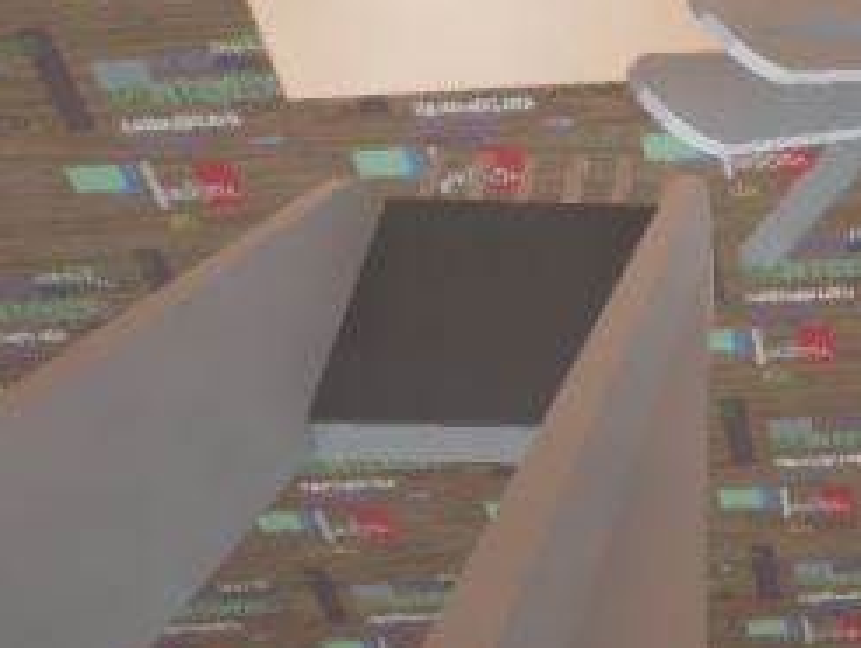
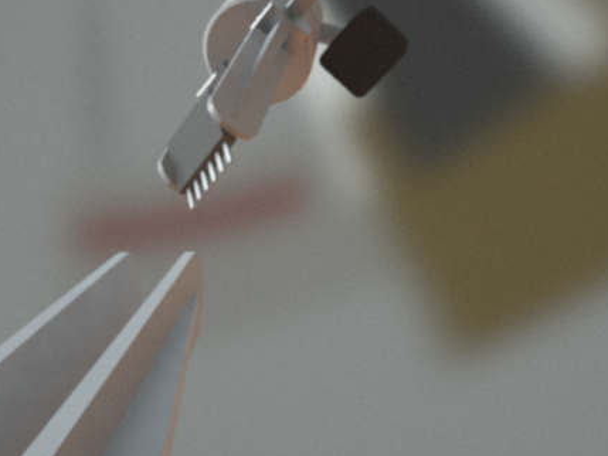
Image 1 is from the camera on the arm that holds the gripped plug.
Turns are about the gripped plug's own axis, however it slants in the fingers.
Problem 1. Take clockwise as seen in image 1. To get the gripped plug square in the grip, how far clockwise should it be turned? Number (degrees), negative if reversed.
-3

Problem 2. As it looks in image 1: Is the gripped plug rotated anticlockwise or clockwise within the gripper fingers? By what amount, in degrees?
clockwise, 3 degrees

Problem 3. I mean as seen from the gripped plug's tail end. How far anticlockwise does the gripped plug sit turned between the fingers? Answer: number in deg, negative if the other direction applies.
-3

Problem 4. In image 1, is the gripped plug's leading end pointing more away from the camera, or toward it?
away
